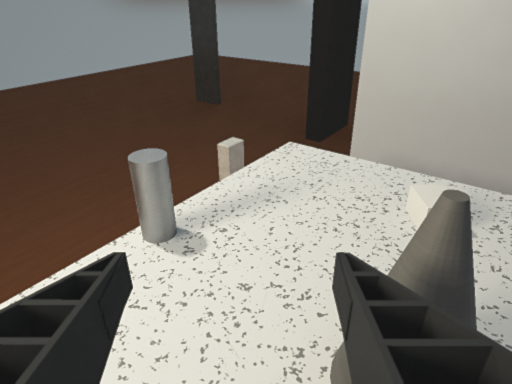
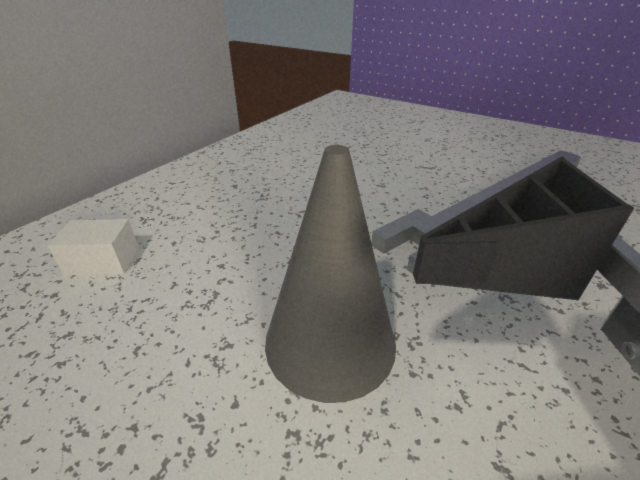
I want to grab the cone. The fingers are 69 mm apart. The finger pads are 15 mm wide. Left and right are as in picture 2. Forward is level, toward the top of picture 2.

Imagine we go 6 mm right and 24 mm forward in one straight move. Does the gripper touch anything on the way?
No.
